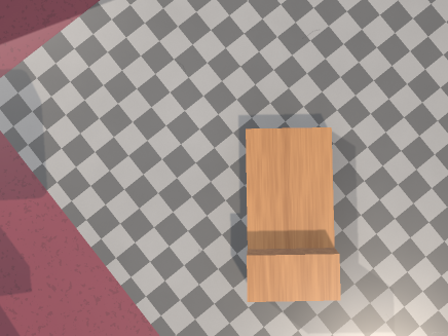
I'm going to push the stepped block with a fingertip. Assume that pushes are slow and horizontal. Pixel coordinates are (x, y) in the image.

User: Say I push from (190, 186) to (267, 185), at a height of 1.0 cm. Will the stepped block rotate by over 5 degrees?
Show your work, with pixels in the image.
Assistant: In the image, it goes mostly right.
The center of mass is at (290, 222).
The push's line passes above the center of mass.
Pushing right, above the center of mass, turns it clockwise.
Answer: Yes
